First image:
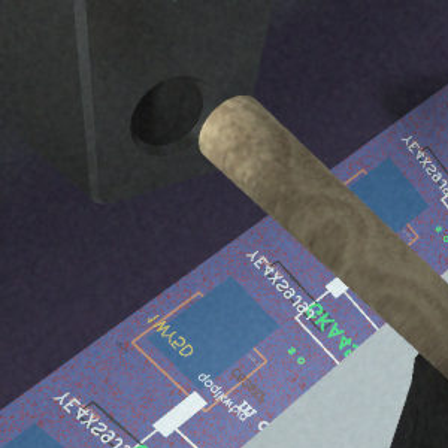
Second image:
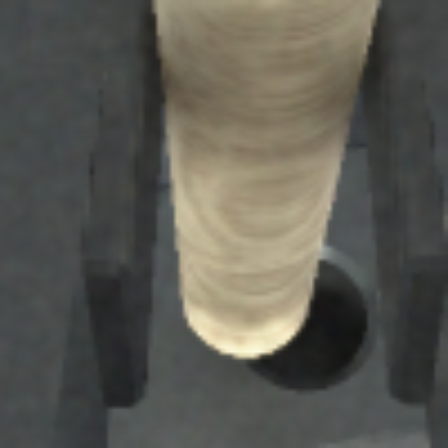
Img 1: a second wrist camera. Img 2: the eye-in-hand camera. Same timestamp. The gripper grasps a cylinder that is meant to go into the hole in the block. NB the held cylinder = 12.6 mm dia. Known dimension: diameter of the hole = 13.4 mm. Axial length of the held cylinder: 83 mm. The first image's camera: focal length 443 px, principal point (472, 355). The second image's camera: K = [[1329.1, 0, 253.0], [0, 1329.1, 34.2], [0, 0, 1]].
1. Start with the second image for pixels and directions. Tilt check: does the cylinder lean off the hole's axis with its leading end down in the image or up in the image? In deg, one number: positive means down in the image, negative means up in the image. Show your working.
Leading end at (246, 292)
50 mm back along its center line: (259, 86)
If it were straight, that would be at (243, 101)
The difference has a component of 15.3 px up in the image
At about 14.18 px/mm, that's 15.3 / 14.18 = 1.1 mm
Its tail end leans asin(1.1 / 50) = 1° that way, so its leading end points down in the image
Answer: 1
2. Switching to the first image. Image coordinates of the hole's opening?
(175, 118)
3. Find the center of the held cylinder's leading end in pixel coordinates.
(231, 128)
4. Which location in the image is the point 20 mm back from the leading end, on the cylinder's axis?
(323, 215)
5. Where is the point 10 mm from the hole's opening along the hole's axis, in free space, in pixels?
(220, 160)
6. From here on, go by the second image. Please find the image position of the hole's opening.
(304, 315)
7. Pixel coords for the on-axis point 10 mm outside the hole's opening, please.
(308, 291)
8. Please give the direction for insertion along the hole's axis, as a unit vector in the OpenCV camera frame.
[0.00, 0.42, 0.91]
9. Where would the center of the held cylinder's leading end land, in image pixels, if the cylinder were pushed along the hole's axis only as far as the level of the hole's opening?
(246, 315)
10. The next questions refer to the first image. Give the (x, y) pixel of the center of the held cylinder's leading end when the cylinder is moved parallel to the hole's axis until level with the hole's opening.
(184, 85)
